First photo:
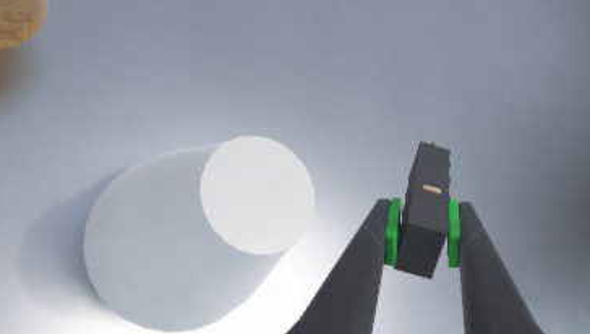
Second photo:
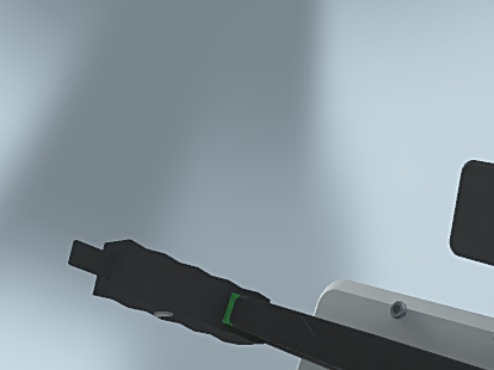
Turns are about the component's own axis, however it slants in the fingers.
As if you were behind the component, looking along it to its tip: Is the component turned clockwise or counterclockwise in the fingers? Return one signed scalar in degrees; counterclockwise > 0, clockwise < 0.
-15
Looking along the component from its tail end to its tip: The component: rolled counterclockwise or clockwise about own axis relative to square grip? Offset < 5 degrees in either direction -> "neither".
clockwise
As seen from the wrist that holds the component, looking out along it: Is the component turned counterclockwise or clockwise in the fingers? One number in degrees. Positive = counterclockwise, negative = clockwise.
-15
